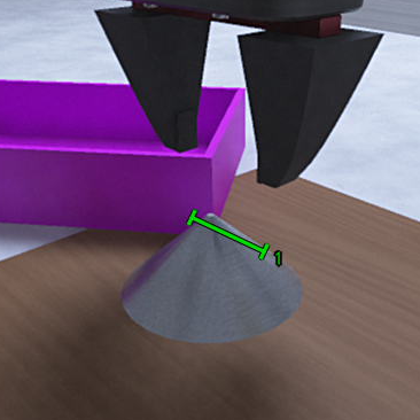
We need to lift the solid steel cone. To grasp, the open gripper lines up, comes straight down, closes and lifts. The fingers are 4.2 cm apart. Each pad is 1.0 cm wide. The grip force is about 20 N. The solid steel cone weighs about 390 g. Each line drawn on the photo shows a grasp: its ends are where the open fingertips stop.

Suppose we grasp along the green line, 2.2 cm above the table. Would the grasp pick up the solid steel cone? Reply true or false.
false
